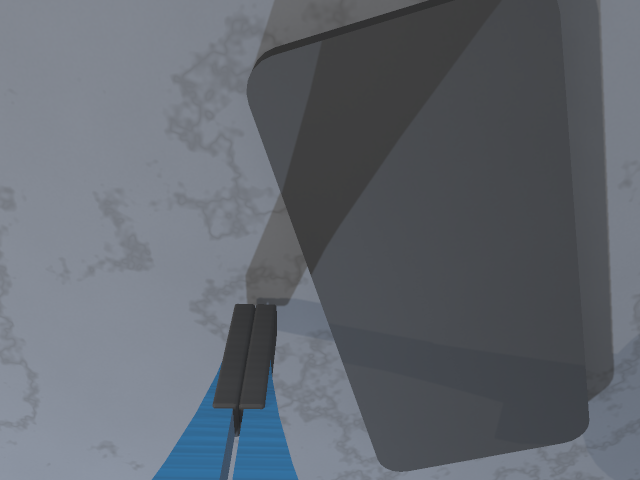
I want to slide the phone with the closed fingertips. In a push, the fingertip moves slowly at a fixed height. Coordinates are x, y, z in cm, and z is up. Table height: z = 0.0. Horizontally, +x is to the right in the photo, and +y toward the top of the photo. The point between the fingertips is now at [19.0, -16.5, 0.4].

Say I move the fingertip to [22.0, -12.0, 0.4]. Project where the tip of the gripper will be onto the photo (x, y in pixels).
[369, 169]

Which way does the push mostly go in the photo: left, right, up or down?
up

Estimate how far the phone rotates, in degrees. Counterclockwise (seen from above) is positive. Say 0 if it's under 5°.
-21

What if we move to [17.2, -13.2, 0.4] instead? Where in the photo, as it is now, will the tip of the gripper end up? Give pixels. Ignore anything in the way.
[176, 215]

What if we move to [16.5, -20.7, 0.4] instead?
[185, 421]
